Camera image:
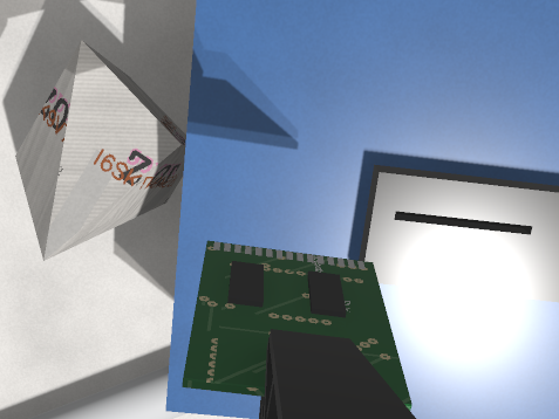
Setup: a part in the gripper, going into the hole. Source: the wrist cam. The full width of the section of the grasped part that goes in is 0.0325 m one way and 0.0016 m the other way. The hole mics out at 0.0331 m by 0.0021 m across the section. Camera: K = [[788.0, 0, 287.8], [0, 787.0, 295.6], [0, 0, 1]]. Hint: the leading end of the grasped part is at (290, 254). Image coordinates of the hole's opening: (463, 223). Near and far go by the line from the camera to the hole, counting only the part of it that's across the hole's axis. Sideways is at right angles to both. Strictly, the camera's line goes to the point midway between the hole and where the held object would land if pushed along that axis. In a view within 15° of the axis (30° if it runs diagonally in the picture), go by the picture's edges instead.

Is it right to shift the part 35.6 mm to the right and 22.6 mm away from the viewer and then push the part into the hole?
Not yet. Swing the part's back end 3.7° to the right and 5.8° toward the viewer, pivoting on its leading end. Then make that move, and slide it straight in.
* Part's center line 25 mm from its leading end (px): (293, 317)
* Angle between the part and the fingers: 0.0°
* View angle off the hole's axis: 20.8°
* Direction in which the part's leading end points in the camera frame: [-0.02, -0.46, 0.89]
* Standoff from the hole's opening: 32.7 mm
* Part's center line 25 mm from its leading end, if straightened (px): (295, 300)
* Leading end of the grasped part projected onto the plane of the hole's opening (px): (285, 212)
